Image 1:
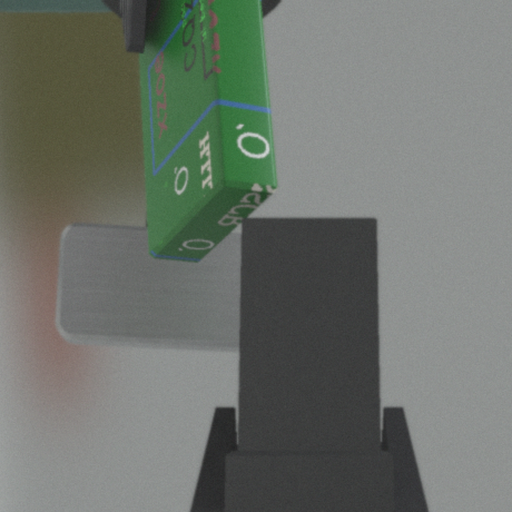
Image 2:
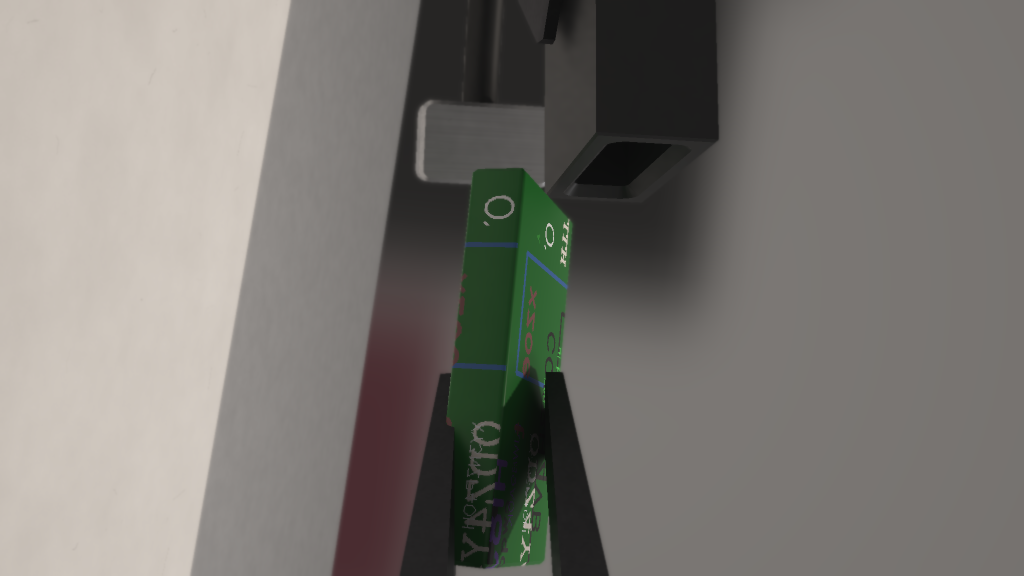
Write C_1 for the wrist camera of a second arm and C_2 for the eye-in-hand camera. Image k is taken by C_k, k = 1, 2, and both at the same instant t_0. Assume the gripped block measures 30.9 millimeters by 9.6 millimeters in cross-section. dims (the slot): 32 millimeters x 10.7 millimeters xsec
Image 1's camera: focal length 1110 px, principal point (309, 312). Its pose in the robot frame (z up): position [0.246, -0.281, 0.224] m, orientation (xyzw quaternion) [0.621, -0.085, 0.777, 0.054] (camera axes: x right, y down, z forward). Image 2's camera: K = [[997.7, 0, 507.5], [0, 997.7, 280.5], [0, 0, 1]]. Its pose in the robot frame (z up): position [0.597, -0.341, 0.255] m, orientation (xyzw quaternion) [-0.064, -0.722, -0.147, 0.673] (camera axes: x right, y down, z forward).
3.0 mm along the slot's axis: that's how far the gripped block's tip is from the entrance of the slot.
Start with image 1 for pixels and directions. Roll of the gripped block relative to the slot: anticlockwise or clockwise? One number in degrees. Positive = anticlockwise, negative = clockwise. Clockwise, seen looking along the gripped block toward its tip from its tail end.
28
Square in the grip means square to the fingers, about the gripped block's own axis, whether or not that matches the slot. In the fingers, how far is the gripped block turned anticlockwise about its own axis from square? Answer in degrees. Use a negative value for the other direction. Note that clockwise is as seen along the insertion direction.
19
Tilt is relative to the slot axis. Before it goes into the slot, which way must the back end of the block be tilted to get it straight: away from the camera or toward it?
The back end must be tilted 3° toward the camera.
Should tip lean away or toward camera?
away
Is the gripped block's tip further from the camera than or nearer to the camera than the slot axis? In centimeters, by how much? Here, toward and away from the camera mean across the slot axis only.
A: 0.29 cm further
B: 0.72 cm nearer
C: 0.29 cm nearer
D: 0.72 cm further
B
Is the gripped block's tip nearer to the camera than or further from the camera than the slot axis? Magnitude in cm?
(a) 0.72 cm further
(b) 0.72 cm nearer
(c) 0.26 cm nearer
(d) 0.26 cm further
b
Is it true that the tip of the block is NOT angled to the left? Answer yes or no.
yes
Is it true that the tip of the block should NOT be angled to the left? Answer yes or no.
no
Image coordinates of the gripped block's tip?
(209, 227)
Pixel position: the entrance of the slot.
(309, 261)
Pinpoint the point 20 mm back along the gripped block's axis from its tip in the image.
(202, 115)
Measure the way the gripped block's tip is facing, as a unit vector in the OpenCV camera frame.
[0.09, 0.95, -0.31]
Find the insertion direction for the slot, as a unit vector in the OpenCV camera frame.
[0.00, 0.96, -0.27]
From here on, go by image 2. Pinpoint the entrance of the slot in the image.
(622, 173)
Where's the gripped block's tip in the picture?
(526, 196)
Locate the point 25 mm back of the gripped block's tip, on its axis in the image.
(513, 331)
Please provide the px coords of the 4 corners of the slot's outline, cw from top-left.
(617, 144), (681, 148), (626, 196), (572, 193)
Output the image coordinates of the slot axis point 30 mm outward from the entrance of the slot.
(623, 342)
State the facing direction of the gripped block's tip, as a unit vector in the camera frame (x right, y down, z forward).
[0.09, -0.97, 0.22]
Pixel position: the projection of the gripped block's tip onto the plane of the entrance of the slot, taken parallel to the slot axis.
(526, 180)
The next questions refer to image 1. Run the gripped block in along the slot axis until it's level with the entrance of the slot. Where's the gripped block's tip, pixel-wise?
(209, 245)
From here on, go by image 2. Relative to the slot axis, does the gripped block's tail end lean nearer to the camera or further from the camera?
Nearer
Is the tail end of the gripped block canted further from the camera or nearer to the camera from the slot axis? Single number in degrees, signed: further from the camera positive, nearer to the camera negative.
-4
